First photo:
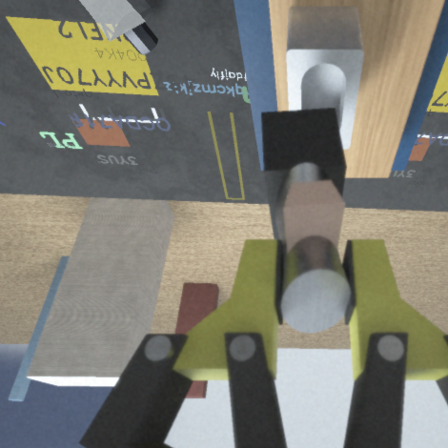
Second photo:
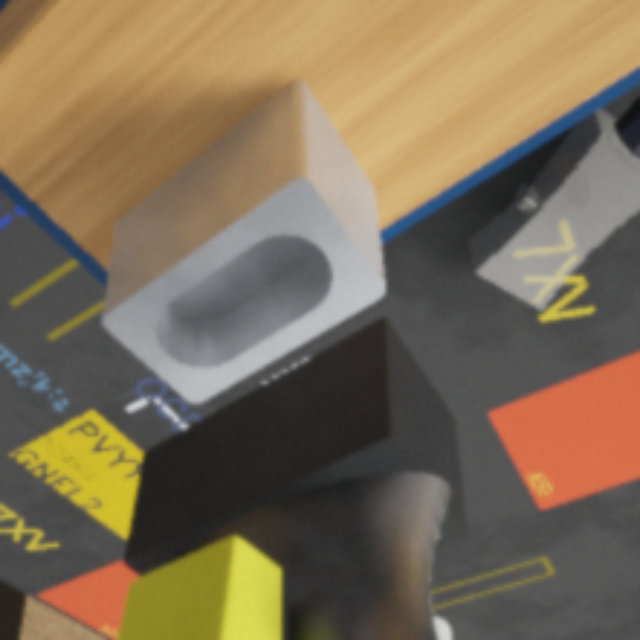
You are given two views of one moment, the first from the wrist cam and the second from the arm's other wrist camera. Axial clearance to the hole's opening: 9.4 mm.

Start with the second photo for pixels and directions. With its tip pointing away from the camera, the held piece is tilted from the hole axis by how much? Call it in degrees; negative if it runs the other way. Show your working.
If it were straight, the held piece would be seen about 44° from end-on
It's seen about 40° from end-on
Its back end leans 44 - 40 = 4° toward the camera, so its tip points away from the camera
Final answer: 4
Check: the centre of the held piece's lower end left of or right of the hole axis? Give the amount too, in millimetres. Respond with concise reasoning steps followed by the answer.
Tip at (295, 383), hole at (240, 307)
Gap along the axis ≈ 9.4 mm
Pushed straight in, it lands at (293, 332)
Its miss has a component of 52.8 px right
Scale that way ≈ 7.47 px/mm
Offset = 52.8 / 7.47 = 7.1 mm
Final answer: Right, 7.1 mm
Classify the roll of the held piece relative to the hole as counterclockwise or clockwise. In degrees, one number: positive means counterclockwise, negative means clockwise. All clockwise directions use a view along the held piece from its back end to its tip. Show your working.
Across its tip, its midline runs from (260, 402) to (332, 362)
Matched to the hole, that would run from (260, 402) to (332, 362)
So it's rolled about 0°
Final answer: 0
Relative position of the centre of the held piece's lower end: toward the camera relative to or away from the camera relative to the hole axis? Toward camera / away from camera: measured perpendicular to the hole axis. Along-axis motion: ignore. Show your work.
The second photo: tip at (295, 383), hole at (240, 307)
The first photo: tip at (296, 138), hole at (322, 106)
Let g be the gap along the axis, d the offset away from the second photo's camera, and s the offset to the right in the second photo
s ≈ 7.1 mm
In the second photo it looks 8.9 mm out along the axis: 0.64 g + 0.77 d - 0.04 s = 8.9
In the first photo it looks 8.0 mm out along the axis: 0.62 g - 0.51 d + 0.6 s = 8.0
Solving: g = 9.4 mm, d = 4.1 mm
Final answer: Away
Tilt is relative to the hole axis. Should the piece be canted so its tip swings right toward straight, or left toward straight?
Left
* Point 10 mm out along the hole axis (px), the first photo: (323, 131)
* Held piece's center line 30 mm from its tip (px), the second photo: (287, 567)
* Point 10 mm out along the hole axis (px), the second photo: (240, 362)
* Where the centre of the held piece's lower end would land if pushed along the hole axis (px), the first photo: (296, 115)
